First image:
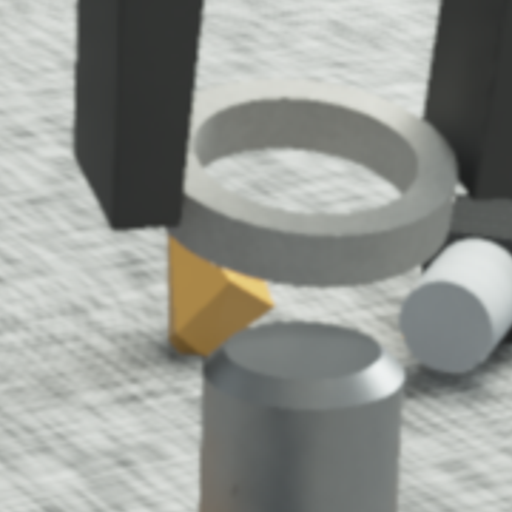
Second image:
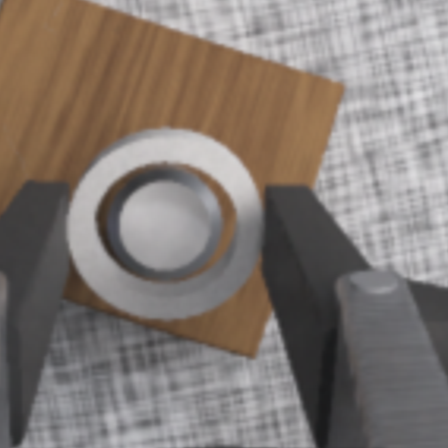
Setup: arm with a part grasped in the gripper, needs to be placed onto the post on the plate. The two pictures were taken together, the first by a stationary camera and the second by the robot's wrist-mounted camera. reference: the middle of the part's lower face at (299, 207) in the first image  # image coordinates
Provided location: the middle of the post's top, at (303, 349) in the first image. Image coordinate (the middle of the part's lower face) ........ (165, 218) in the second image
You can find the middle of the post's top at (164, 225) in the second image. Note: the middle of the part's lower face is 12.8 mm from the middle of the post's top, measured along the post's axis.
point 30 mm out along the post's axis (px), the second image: (167, 249)
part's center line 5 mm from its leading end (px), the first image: (305, 159)
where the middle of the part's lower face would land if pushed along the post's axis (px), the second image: (164, 211)
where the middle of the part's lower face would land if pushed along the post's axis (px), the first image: (294, 340)
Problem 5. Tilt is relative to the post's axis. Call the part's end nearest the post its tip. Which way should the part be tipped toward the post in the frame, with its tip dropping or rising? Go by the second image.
dropping
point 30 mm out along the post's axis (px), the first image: (314, 30)
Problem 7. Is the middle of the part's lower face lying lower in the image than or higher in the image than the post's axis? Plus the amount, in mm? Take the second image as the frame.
2.4 mm higher
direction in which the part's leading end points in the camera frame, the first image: [-0.12, 0.88, 0.45]
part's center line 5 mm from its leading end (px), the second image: (166, 230)
